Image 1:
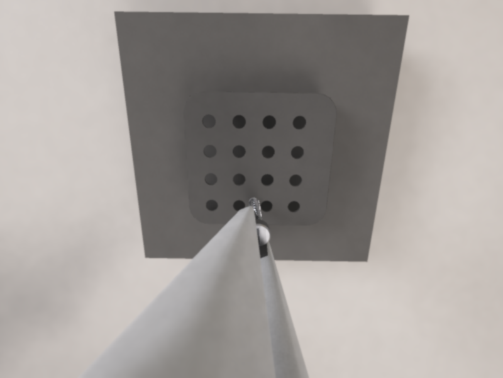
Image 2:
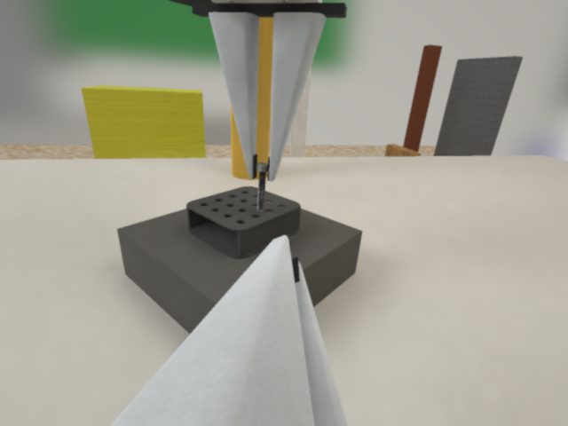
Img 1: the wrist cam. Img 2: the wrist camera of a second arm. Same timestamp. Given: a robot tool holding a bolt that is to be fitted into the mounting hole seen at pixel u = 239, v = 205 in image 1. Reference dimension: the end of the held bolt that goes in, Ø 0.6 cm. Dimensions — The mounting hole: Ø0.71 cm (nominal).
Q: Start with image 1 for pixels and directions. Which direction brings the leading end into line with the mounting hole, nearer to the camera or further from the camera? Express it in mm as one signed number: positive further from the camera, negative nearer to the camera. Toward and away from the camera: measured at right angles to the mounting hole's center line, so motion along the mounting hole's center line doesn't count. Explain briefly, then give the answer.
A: Image 1: leading end at x=253, y=202, mounting hole at x=239, y=205
Image 2: leading end at x=260, y=210, mounting hole at x=255, y=216
Let g be the gap along the axis, d the offset away from image 1's camera, and s the offset to the right in image 1
s ≈ 8.2 mm
In image 1 it looks -3.2 mm out along the axis: 0.38 g + 0.92 d - 0.06 s = -3.2
In image 2 it looks 5.0 mm out along the axis: 0.91 g - 0.31 d + 0.27 s = 5.0
Solving: g = 1.8 mm, d = -3.7 mm
Answer: +3.7

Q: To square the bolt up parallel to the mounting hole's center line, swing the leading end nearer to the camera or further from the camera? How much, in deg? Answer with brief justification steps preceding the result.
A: Leading end at x=253, y=202
30 mm back along its center line: x=256, y=226
If it were straight, that would be at x=253, y=226
The difference has a component of 0.3 px further from the camera
At about 1.94 px/mm, that's 0.3 / 1.94 = 0.2 mm
Its rear end leans asin(0.2 / 30) = 0° that way
Answer: 0 degrees

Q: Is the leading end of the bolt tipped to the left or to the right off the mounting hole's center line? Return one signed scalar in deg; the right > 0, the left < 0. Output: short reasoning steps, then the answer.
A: Leading end at x=253, y=202
30 mm back along its center line: x=256, y=226
If it were straight, that would be at x=253, y=226
The difference has a component of 3.0 px to the right
At about 2.15 px/mm, that's 3.0 / 2.15 = 1.4 mm
Its rear end leans asin(1.4 / 30) = 3° that way, so its leading end points to the left
Answer: -3

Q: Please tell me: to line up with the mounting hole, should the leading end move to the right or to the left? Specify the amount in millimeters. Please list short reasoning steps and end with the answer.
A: Leading end at x=253, y=202, mounting hole at x=239, y=205
Gap along the axis ≈ 1.8 mm
Pushed straight in, it lands at x=253, y=200
Its miss has a component of 14.3 px to the right
Scale that way ≈ 1.74 px/mm
Offset = 14.3 / 1.74 = 8.2 mm
Answer: Left, 8.2 mm

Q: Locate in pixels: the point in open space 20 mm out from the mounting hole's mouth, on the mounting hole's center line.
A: x=237, y=220

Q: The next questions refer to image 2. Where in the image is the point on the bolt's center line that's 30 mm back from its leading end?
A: x=262, y=175

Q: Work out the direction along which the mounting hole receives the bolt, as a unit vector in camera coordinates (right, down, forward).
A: [-0.05, 0.92, 0.40]

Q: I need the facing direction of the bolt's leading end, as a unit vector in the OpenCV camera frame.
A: [-0.09, 0.92, 0.37]

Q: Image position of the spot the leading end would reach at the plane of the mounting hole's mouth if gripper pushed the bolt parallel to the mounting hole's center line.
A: x=260, y=212

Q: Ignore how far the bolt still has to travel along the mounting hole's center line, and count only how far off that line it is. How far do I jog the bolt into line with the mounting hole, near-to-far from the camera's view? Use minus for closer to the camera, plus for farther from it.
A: -8.2 mm

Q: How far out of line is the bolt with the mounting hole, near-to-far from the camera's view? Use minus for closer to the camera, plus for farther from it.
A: +8.2 mm
